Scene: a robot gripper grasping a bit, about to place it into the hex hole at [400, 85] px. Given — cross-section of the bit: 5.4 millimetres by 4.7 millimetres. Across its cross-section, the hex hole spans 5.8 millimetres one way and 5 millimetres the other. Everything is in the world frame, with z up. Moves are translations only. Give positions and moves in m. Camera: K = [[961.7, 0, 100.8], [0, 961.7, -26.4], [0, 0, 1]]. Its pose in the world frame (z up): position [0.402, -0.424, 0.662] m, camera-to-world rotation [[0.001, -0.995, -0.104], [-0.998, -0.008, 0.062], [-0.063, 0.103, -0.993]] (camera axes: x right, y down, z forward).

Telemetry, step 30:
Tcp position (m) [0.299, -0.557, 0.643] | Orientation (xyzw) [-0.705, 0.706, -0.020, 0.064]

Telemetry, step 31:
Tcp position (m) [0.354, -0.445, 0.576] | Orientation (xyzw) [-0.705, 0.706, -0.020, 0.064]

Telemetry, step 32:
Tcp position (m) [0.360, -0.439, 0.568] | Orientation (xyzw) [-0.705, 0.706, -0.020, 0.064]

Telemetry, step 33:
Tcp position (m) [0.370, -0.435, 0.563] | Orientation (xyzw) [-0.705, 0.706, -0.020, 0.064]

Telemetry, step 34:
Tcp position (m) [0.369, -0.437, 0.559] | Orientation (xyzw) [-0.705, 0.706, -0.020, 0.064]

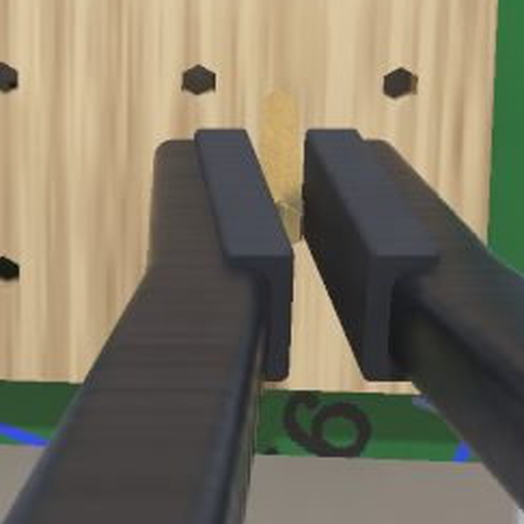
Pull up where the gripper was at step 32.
[0.360, -0.439, 0.568]
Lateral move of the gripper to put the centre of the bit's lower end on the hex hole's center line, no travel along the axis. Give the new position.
[0.372, -0.455, 0.559]
